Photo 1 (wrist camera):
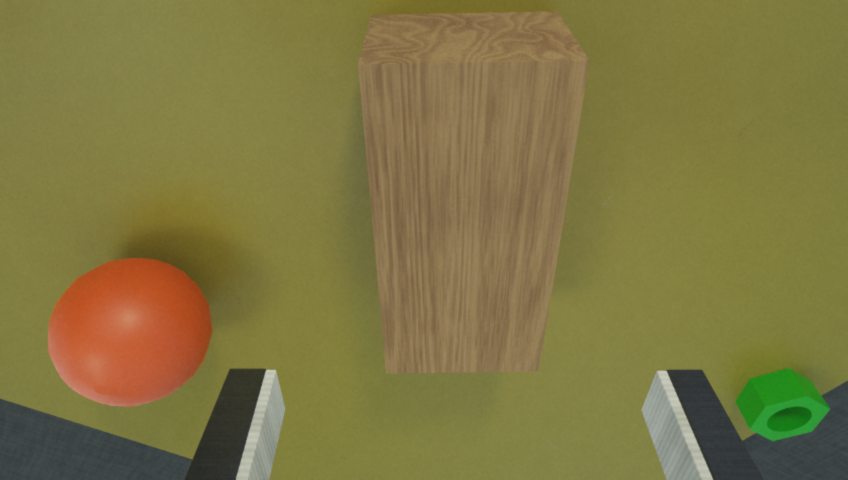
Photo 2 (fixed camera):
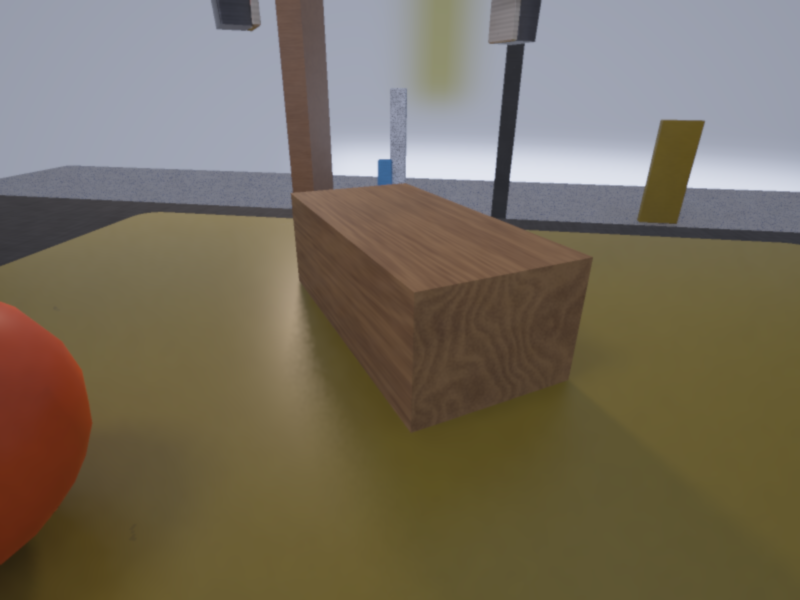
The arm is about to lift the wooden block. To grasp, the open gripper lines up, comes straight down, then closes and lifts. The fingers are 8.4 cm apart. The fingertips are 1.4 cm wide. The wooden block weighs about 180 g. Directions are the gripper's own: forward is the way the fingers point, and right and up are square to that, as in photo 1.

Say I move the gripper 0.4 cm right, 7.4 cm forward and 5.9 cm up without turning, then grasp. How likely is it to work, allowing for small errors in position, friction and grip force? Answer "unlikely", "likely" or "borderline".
borderline

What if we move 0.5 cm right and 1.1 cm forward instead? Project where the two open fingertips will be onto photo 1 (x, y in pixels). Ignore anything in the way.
[312, 353] and [656, 354]
